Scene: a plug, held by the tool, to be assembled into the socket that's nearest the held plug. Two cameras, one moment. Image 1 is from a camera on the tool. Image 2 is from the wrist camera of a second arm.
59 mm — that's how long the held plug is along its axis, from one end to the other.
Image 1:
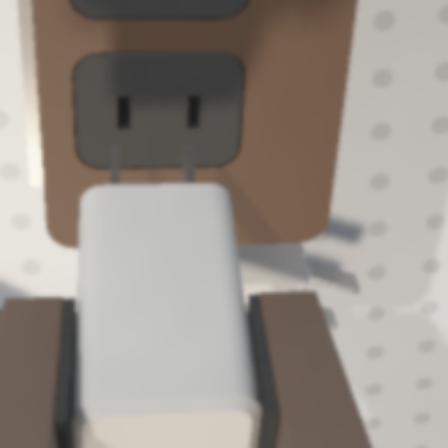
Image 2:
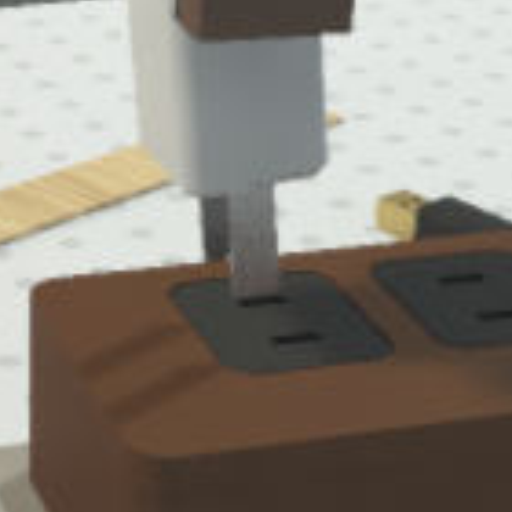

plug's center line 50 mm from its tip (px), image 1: [163, 396]
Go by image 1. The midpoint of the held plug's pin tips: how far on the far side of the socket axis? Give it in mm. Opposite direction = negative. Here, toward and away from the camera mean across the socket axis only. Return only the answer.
5.1
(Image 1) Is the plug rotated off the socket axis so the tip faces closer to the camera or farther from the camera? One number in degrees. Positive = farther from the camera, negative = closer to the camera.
-6
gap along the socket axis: 6.6 mm
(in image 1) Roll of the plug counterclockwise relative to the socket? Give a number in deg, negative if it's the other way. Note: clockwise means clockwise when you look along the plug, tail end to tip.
0
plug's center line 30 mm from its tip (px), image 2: [226, 71]
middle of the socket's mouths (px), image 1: [159, 112]
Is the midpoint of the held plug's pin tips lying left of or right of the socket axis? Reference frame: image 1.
left
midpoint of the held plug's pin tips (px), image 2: [241, 275]
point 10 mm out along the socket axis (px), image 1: [161, 142]
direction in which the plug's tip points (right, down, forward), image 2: [0.07, 0.91, 0.42]
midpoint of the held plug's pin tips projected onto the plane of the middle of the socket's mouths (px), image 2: [239, 318]
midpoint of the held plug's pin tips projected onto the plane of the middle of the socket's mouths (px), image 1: [149, 137]
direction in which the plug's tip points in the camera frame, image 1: [-0.08, -0.60, 0.79]
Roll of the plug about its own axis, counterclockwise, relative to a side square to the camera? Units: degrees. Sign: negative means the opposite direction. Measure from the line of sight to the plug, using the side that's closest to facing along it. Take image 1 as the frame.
-3
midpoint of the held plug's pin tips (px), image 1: [151, 157]
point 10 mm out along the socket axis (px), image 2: [282, 253]
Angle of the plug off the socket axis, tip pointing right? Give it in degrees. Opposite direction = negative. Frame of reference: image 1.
0
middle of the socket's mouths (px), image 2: [278, 319]
